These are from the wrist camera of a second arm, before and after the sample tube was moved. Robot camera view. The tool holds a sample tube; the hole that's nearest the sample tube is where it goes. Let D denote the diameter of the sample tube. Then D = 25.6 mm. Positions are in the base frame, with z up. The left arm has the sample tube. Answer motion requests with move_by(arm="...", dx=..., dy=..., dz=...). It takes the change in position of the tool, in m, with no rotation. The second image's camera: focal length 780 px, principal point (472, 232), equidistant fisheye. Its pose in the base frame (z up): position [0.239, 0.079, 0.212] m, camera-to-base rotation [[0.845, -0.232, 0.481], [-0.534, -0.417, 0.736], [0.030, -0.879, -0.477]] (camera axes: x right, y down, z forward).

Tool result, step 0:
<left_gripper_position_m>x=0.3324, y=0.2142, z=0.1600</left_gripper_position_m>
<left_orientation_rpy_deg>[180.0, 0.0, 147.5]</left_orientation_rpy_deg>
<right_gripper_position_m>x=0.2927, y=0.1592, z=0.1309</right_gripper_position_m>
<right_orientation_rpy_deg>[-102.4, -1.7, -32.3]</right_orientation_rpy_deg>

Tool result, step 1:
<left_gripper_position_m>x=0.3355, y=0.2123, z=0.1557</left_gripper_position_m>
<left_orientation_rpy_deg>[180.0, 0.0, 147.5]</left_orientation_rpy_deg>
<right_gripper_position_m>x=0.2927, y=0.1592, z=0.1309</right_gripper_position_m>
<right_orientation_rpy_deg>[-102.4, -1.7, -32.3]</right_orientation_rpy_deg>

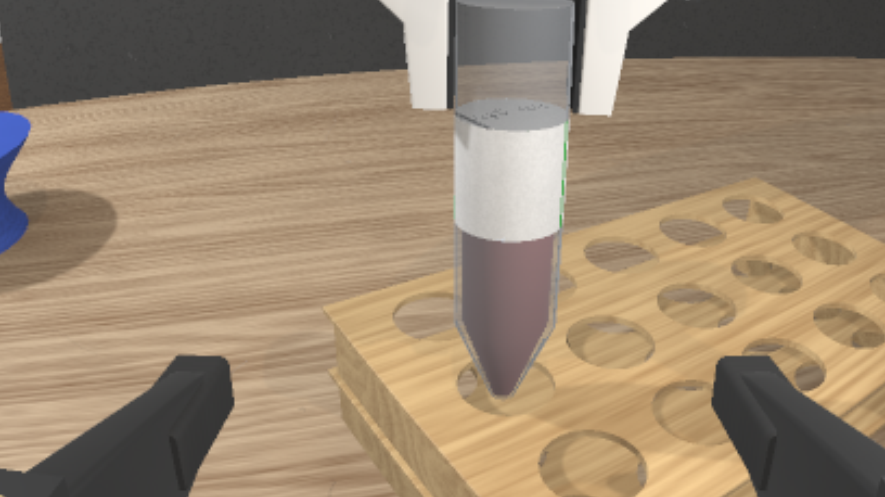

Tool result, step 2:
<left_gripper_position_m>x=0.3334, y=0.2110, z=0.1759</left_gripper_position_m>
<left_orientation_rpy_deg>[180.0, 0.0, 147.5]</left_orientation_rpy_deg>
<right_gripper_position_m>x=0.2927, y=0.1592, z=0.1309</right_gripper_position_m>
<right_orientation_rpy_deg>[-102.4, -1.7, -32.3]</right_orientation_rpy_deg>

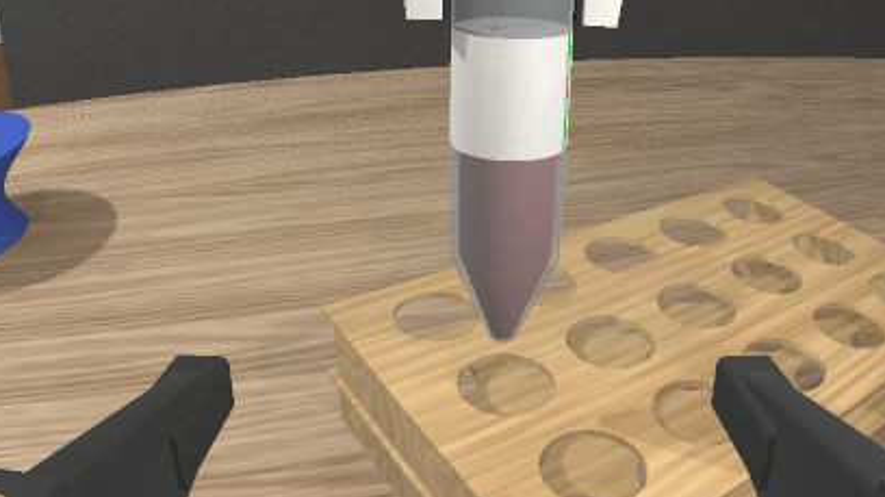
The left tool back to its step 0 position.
move_by(arm="left", dx=-0.0010, dy=0.0032, dz=-0.0159)
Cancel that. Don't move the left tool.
move_by(arm="left", dx=0.0000, dy=0.0000, dz=0.0000)
